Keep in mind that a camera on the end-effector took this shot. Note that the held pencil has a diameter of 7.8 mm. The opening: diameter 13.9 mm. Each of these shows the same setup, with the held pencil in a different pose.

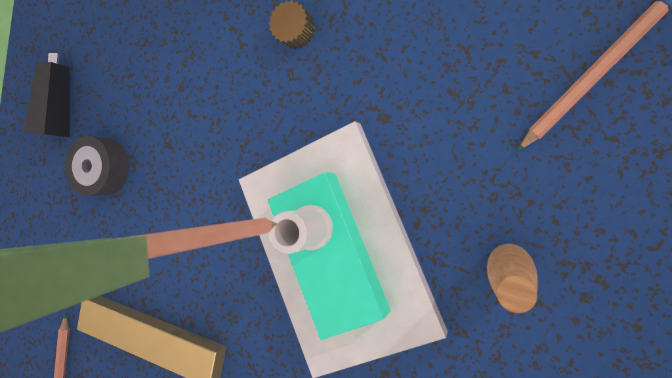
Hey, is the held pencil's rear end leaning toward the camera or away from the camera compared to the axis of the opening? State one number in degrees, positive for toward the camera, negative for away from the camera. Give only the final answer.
1
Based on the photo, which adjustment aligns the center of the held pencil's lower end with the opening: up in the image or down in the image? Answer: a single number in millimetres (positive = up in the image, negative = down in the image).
-5.4
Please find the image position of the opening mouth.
(286, 232)
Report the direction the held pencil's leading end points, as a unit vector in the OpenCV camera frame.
[0.33, 0.00, 0.95]
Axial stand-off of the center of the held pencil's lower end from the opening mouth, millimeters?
6.6 mm

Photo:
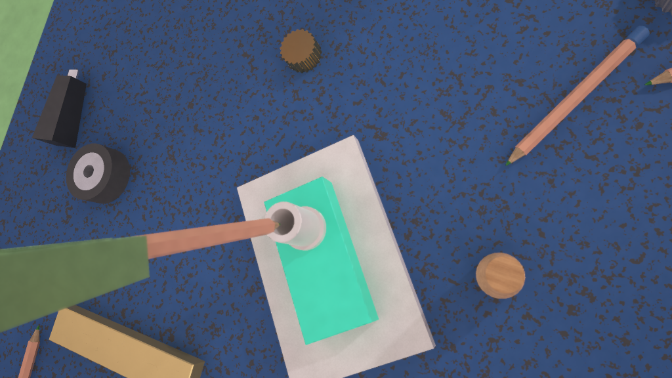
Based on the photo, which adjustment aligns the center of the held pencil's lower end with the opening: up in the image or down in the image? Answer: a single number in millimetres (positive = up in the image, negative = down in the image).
1.5
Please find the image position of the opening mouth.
(282, 221)
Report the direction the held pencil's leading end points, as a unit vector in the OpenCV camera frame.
[0.34, 0.00, 0.94]
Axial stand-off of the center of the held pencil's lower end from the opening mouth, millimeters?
10.4 mm

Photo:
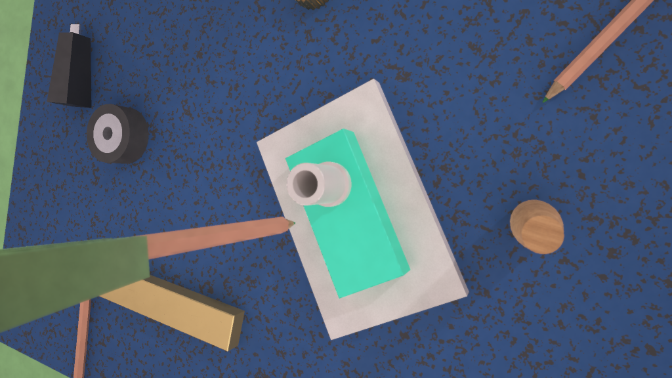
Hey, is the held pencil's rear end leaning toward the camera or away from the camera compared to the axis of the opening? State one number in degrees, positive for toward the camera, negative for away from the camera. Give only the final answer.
-3
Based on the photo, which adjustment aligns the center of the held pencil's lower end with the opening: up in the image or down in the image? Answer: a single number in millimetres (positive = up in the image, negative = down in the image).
18.7
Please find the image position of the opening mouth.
(305, 184)
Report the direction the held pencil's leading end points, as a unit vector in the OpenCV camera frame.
[0.42, -0.01, 0.91]
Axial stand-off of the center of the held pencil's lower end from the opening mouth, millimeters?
8.3 mm

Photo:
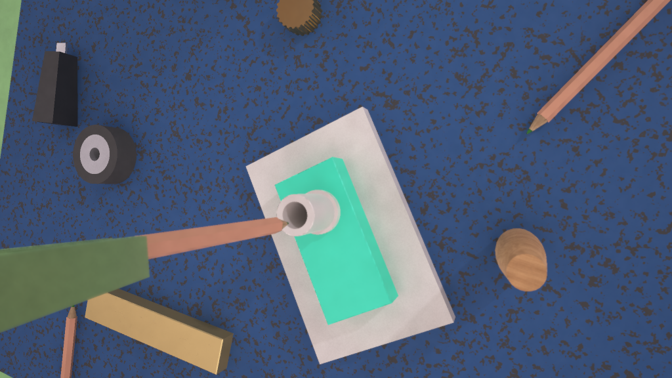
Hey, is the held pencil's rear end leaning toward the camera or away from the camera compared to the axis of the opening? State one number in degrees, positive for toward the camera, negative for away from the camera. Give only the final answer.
-3
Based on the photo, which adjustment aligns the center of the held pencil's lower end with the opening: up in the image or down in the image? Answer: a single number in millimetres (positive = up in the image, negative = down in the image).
3.4
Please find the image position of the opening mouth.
(294, 215)
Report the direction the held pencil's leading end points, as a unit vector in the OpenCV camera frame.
[0.39, -0.01, 0.92]
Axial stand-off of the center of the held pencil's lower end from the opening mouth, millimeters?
8.4 mm

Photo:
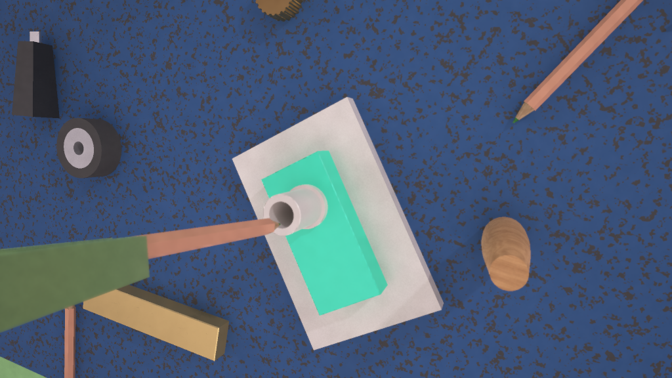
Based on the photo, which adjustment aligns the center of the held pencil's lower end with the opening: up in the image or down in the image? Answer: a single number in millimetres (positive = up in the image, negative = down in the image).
4.1
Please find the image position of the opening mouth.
(281, 215)
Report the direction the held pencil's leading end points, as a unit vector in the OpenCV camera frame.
[0.34, 0.00, 0.94]
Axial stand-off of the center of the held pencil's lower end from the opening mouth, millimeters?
6.6 mm

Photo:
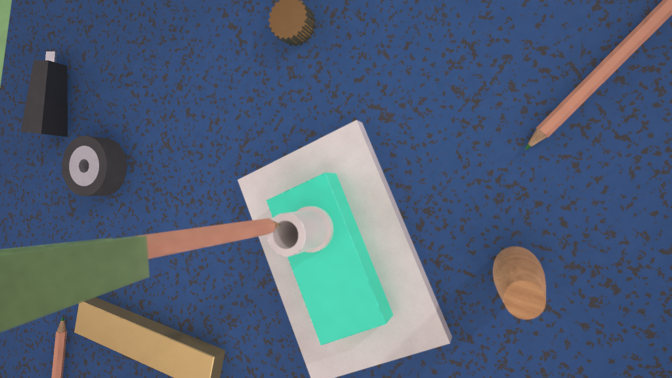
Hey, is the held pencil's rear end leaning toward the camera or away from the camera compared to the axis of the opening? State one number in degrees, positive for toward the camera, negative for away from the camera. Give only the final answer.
0
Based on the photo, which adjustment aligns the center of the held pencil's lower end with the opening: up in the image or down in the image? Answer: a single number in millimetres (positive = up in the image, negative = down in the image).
-5.6
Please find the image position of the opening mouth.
(285, 234)
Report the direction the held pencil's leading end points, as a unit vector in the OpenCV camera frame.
[0.34, 0.00, 0.94]
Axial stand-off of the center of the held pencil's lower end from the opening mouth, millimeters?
0.1 mm

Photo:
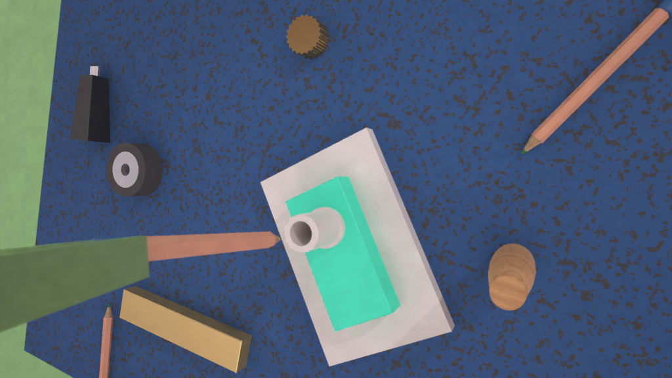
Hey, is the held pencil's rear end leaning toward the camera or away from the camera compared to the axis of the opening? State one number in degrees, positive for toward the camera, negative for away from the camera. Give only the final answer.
5
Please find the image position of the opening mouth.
(300, 233)
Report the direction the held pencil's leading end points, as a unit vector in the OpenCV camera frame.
[0.35, 0.07, 0.93]
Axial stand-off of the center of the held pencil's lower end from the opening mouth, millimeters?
28.1 mm
